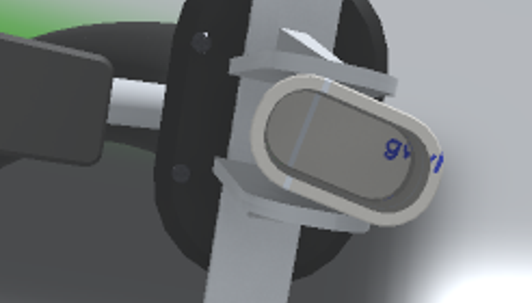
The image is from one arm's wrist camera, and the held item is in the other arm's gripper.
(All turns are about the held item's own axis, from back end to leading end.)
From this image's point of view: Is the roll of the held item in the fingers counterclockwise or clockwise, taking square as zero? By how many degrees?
Clockwise, 11°
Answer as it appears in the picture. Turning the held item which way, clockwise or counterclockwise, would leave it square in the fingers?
Counterclockwise
